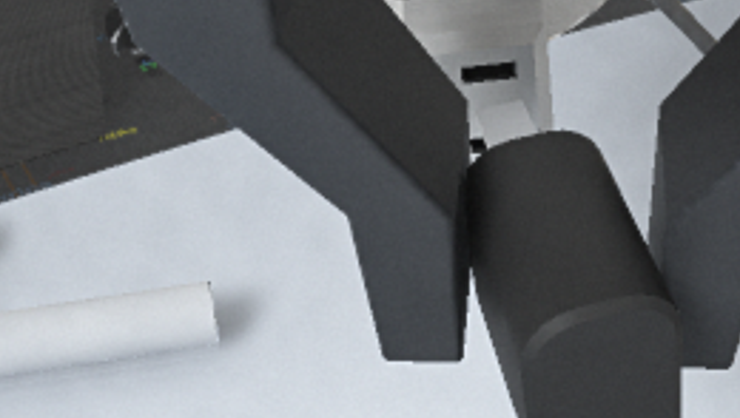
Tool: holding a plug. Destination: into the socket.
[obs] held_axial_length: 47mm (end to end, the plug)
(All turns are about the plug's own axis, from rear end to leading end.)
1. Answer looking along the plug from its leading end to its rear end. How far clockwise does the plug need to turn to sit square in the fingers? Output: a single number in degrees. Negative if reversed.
-5
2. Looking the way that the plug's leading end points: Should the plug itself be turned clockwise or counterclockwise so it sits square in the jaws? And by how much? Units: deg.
Clockwise, 5°
